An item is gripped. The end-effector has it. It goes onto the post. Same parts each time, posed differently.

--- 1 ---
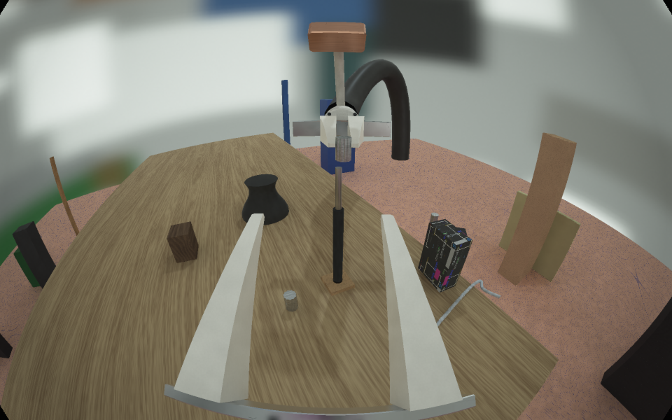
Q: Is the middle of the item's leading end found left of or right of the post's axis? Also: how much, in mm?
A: Right, 4.3 mm
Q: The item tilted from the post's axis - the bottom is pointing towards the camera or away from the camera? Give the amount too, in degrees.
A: 0°
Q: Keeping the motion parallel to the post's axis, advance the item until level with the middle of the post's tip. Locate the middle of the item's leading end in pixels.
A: (343, 168)
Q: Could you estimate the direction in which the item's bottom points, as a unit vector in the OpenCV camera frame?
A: [0.00, 0.88, 0.47]

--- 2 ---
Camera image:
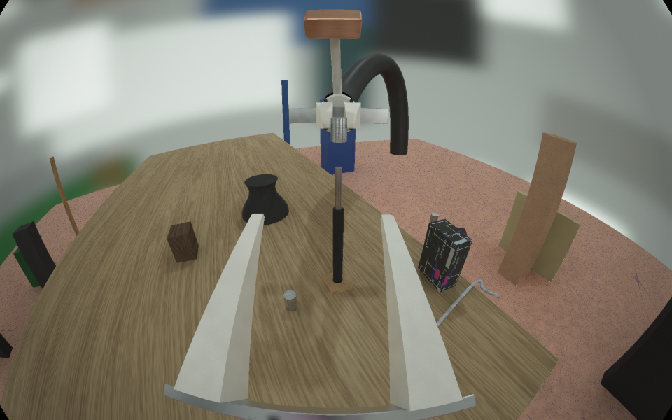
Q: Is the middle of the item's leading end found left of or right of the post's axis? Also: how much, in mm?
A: 0.0 mm
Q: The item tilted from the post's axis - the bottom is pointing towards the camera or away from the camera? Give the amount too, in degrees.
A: 0°
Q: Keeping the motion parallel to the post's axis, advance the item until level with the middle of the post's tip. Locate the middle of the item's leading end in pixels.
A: (338, 167)
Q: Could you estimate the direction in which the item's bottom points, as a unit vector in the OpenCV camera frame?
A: [0.00, 0.88, 0.47]

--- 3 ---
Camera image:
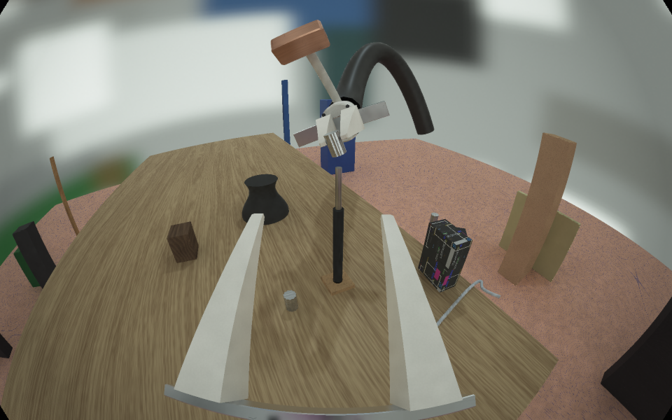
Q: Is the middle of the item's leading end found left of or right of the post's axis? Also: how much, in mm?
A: Right, 0.6 mm
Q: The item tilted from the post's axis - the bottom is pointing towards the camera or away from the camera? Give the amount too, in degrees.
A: 0°
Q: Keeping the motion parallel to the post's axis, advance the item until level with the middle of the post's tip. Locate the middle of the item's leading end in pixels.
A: (339, 167)
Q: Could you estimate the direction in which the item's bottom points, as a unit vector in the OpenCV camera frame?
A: [0.36, 0.83, 0.43]

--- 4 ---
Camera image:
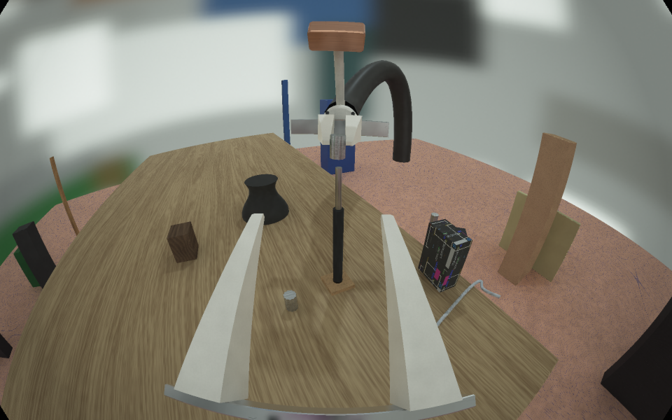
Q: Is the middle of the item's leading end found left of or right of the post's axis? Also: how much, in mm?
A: Left, 1.3 mm
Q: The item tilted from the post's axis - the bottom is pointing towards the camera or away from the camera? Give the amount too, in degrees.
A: 0°
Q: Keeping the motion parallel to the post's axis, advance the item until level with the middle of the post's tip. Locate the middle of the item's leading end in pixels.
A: (337, 167)
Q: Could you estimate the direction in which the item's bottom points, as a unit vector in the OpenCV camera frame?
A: [-0.03, 0.88, 0.47]

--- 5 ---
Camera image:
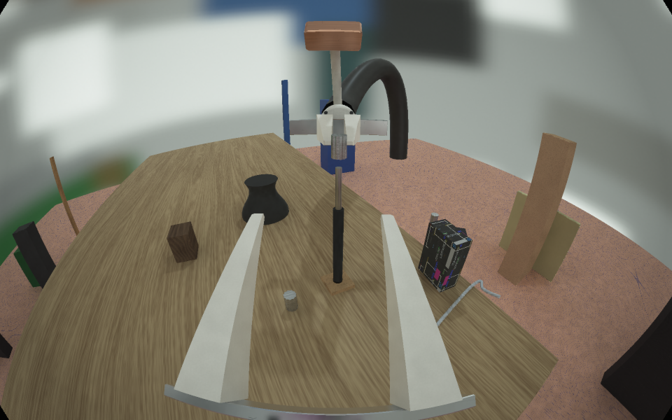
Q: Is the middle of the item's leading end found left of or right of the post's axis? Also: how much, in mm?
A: Right, 0.1 mm
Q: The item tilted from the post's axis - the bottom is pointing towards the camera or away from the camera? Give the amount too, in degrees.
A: 0°
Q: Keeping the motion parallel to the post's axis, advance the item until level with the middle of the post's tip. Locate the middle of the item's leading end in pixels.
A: (338, 167)
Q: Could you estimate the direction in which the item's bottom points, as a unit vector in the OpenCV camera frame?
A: [-0.01, 0.88, 0.47]

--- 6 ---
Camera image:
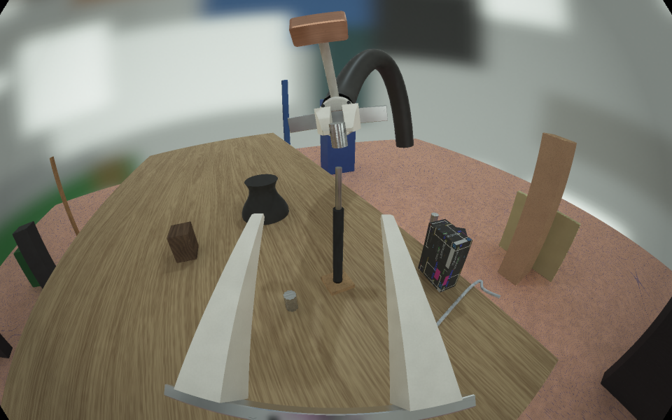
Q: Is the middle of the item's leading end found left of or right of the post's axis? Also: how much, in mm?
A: Right, 1.1 mm
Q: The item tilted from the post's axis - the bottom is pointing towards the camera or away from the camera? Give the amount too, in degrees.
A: 0°
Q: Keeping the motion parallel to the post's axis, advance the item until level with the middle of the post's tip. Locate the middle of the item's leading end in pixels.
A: (339, 168)
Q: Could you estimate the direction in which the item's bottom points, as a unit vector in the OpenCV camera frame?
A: [0.13, 0.87, 0.47]

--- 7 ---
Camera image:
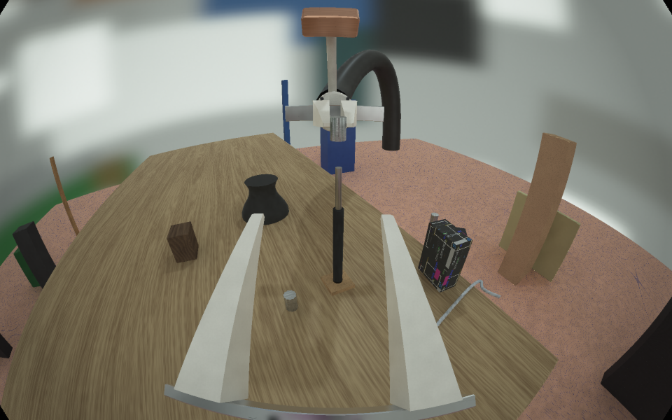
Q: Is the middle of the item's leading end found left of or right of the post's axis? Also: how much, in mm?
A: Left, 0.8 mm
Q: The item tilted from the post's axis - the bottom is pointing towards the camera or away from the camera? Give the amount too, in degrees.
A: Away, 1°
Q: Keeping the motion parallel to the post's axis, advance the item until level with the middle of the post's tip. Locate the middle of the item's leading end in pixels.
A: (337, 166)
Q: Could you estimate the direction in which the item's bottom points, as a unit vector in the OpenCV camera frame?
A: [-0.01, 0.87, 0.49]

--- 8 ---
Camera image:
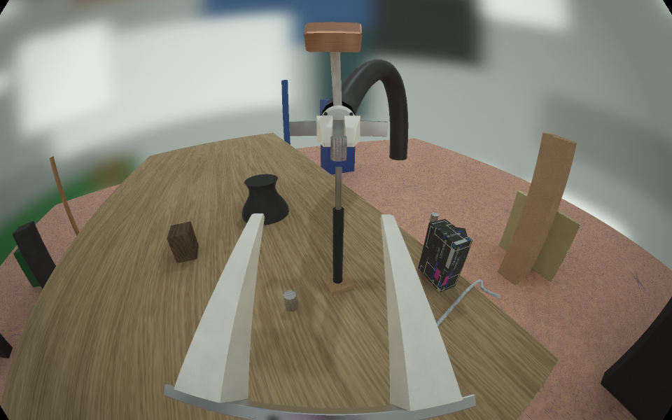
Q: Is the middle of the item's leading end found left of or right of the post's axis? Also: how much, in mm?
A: 0.0 mm
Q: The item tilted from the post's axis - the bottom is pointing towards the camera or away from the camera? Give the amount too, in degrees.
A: 0°
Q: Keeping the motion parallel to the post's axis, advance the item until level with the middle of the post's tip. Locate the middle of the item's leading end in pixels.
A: (338, 167)
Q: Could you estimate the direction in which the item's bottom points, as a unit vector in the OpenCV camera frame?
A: [0.00, 0.88, 0.47]
